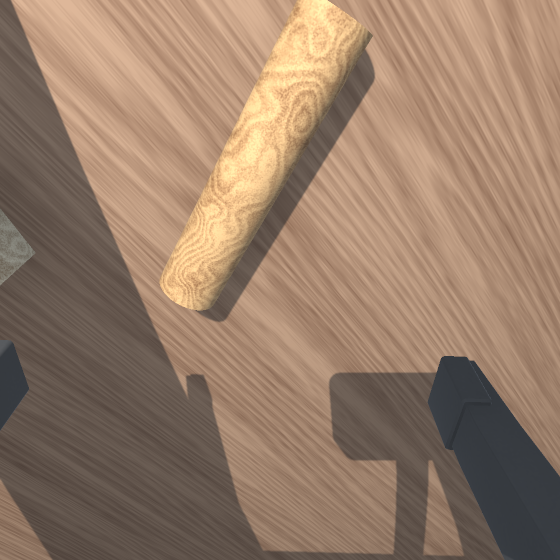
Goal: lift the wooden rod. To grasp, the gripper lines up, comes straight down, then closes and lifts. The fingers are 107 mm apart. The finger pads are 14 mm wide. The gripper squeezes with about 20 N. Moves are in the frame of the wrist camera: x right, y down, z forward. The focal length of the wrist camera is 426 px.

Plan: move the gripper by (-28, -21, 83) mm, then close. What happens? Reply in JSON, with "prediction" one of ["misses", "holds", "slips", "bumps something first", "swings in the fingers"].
{"prediction": "slips"}

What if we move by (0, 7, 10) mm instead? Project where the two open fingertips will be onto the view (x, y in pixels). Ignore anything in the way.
(43, 383) and (421, 396)

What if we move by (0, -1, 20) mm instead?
(62, 347) and (409, 360)

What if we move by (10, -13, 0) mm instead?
(62, 315) and (472, 331)

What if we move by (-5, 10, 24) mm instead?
(53, 382) and (391, 394)

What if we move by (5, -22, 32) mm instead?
(95, 279) and (414, 292)

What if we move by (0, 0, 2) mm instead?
(26, 364) and (431, 378)
